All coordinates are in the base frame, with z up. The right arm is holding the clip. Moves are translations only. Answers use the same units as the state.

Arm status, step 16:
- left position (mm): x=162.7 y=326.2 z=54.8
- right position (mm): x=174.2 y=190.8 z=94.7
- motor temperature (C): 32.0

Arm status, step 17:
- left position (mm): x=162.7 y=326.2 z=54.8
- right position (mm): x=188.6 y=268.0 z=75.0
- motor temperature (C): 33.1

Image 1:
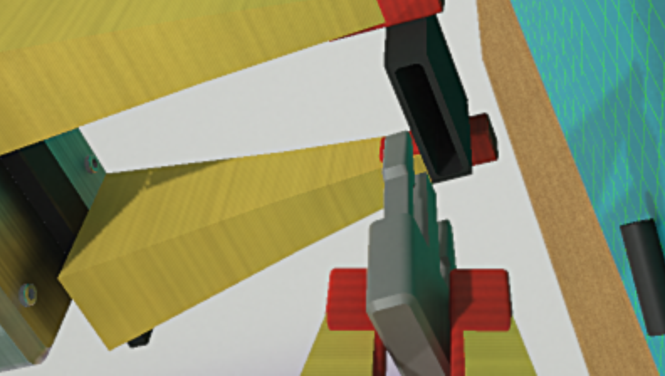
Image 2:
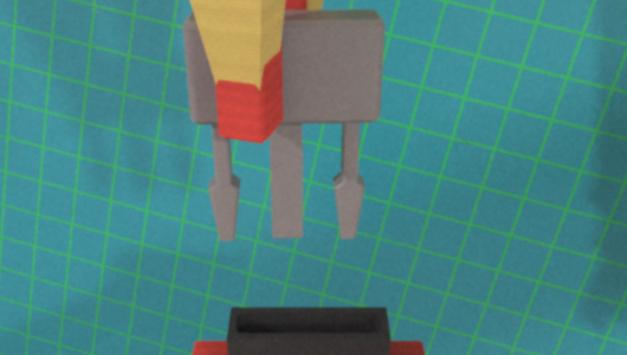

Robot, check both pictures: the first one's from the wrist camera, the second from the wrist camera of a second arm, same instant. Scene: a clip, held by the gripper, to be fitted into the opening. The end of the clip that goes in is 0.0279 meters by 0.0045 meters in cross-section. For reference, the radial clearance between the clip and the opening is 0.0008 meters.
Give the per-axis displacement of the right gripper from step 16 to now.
x=14.4 y=77.2 z=-19.7
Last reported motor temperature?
33.1 C
